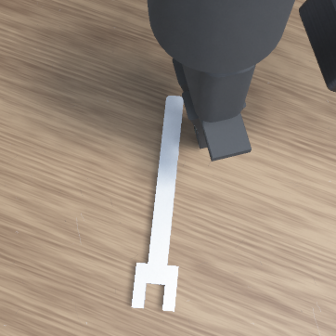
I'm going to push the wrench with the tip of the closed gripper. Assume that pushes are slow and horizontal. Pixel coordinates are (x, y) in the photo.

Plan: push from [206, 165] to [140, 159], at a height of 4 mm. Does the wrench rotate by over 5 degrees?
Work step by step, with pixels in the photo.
In the photo, it goes mostly left.
The center of mass is at [163, 207].
The push's line passes above the center of mass.
Pushing left, above the center of mass, turns it counterclockwise.
Answer: Yes.
